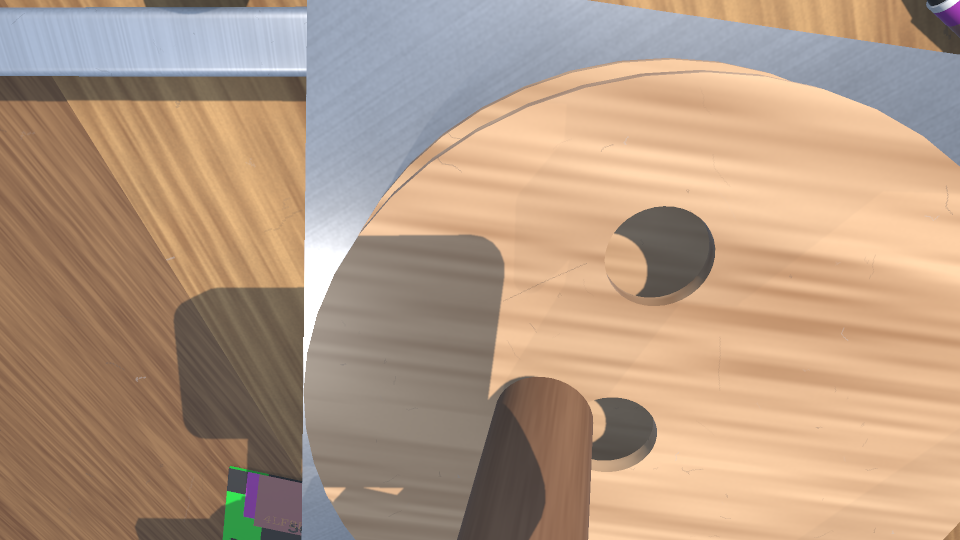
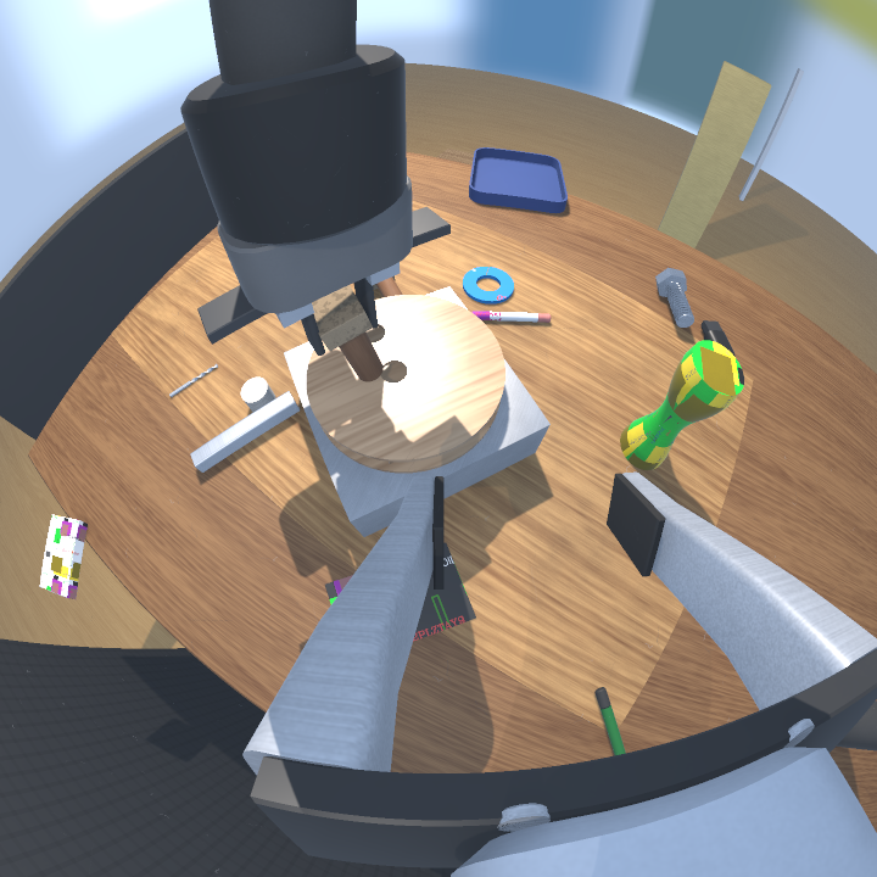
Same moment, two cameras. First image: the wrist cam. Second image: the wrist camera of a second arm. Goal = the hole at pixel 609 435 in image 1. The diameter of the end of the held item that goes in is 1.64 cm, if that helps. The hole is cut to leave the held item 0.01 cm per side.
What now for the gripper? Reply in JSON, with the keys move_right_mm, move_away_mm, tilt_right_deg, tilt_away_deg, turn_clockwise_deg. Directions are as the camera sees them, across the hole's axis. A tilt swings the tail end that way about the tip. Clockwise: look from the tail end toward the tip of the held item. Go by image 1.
{"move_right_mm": 10.4, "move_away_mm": 9.0, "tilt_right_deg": 9, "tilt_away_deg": 3, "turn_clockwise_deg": 0}
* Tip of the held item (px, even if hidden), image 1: [544, 413]
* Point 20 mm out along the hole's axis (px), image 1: [630, 527]
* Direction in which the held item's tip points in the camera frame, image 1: [0.20, -0.39, 0.90]
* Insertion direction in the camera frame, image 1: [0.04, -0.42, 0.91]
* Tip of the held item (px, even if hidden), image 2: [370, 370]
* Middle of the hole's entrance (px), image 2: [393, 371]
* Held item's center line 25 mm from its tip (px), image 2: [357, 348]
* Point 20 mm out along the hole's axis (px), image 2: [390, 351]
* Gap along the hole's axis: 0.0029 m
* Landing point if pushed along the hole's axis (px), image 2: [371, 373]
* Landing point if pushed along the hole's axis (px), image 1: [543, 403]
